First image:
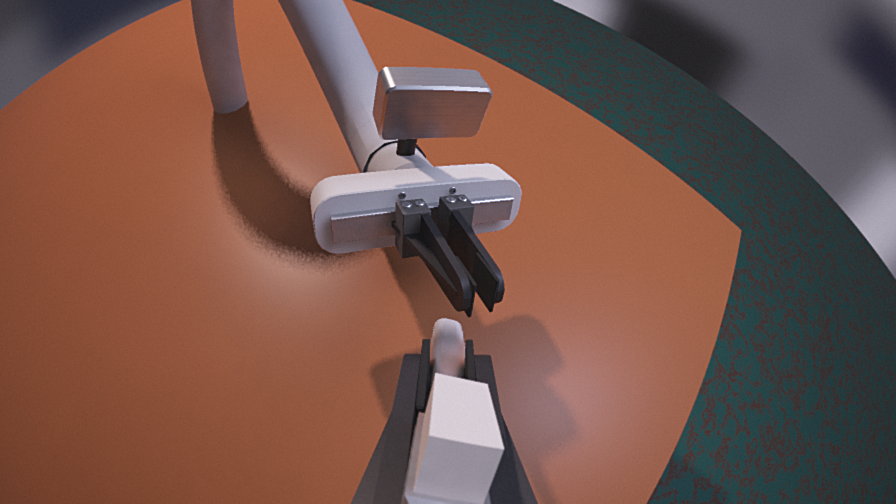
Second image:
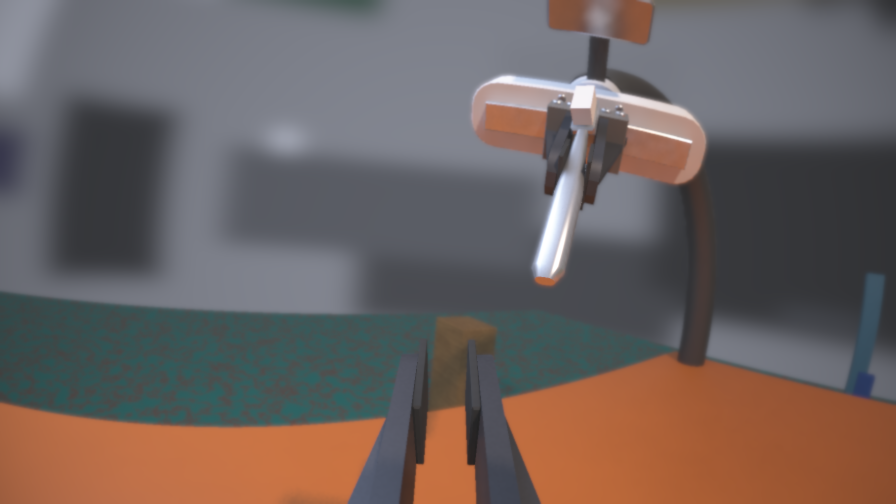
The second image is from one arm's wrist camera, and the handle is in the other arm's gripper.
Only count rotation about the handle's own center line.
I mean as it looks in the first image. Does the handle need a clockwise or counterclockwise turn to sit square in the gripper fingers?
Counterclockwise
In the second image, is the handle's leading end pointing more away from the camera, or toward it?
Toward
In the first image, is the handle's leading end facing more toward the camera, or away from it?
Away
